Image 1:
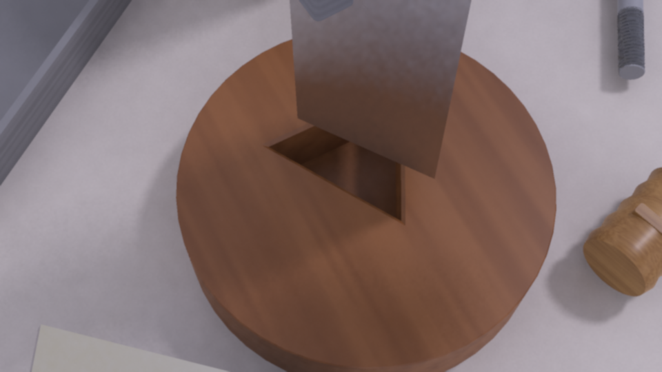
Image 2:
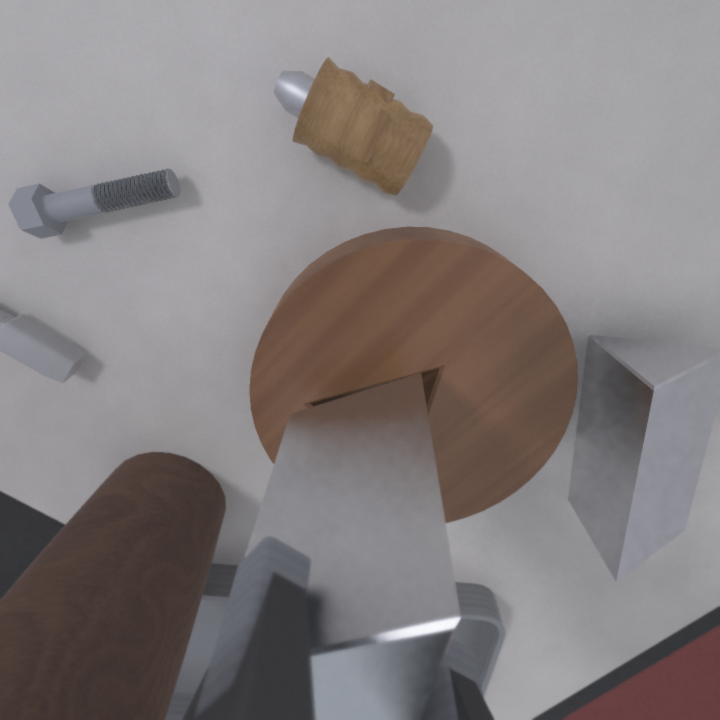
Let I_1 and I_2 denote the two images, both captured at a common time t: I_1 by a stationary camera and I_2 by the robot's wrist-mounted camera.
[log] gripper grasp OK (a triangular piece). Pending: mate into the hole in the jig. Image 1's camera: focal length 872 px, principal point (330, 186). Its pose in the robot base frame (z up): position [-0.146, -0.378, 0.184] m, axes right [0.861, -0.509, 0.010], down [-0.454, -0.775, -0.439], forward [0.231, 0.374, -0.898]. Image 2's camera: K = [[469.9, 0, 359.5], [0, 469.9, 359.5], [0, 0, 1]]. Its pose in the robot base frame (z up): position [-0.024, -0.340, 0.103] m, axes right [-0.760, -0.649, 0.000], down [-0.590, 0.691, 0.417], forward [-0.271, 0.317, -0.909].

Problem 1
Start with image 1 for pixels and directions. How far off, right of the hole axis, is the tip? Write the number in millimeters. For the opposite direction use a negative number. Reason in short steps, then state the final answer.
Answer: Tip at (384, 116), hole at (356, 147)
Gap along the axis ≈ 11.1 mm
Pushed straight in, it lands at (381, 137)
Its miss has a component of 23.2 px right
Scale that way ≈ 3.69 px/mm
Offset = 23.2 / 3.69 = 6.3 mm
Answer: 6.3
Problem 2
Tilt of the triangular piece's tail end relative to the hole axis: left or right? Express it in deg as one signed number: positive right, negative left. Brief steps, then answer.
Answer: Tip at (384, 116)
30 mm back along its center line: (390, 45)
If it were straight, that would be at (392, 50)
The difference has a component of 2.4 px left
At about 4.34 px/mm, that's 2.4 / 4.34 = 0.6 mm
Its tail end leans asin(0.6 / 30) = 1° that way, so its tip points right
Answer: -1
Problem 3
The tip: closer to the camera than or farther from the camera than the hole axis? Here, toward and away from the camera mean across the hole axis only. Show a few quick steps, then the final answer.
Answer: Image 1: tip at (384, 116), hole at (356, 147)
Image 2: tip at (368, 424), hole at (384, 419)
Let g be the gap along the axis, d the offset away from image 1's camera, and s the offset to the right in image 1
s ≈ 6.3 mm
In image 1 it looks 8.7 mm out along the axis: 0.48 g + 0.88 d - 0.02 s = 8.7
In image 2 it looks -4.7 mm across the axis (right is positive): -0.99 d - 0.12 s = -4.7
Solving: g = 11.1 mm, d = 4.0 mm
Answer: farther
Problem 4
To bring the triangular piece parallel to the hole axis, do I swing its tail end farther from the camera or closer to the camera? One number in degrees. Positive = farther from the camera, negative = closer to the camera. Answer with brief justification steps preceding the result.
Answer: If it were straight, the triangular piece would be seen about 31° from end-on
It's seen about 33° from end-on
Its tail end leans 33 - 31 = 2° farther from the camera, so its tip points closer to the camera
Answer: -2
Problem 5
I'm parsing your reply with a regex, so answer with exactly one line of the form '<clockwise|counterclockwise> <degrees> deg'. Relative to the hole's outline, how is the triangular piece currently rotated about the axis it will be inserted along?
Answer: counterclockwise 4 deg
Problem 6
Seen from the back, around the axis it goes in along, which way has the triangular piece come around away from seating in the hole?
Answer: Counterclockwise
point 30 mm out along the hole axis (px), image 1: (361, 88)
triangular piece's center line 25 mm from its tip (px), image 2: (365, 483)
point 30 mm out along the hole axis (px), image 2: (389, 482)
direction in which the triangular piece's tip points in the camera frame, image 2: [0.04, -0.44, 0.90]
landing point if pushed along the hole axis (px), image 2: (367, 405)
